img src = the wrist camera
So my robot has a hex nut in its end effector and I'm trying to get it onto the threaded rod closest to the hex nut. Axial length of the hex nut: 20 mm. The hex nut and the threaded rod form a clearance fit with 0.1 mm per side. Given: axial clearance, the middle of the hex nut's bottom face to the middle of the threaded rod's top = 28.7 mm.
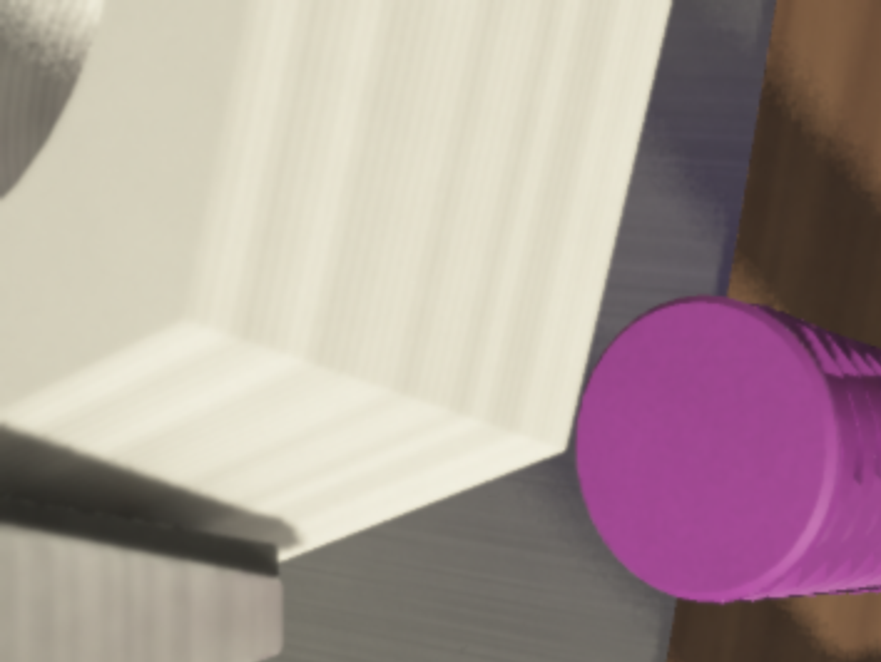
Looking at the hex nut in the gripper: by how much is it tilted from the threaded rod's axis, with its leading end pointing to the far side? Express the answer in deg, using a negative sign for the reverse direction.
-4
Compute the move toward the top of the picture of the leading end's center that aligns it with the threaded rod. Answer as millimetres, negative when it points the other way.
-11
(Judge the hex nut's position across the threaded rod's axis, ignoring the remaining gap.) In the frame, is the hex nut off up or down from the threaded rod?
up
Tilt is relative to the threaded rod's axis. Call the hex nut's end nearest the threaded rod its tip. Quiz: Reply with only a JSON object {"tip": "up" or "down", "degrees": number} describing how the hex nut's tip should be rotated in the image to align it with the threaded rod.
{"tip": "up", "degrees": 8}
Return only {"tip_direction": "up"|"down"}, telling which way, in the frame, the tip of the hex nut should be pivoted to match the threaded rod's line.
{"tip_direction": "up"}
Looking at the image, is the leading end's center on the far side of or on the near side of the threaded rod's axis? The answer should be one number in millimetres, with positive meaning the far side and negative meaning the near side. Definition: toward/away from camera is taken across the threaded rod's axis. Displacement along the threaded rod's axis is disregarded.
7
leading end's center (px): (335, 179)
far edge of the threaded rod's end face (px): (579, 419)
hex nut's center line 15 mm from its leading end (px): (45, 29)
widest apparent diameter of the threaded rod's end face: 290 px
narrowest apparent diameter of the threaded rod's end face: 247 px
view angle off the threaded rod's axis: 32°
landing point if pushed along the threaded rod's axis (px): (640, 284)
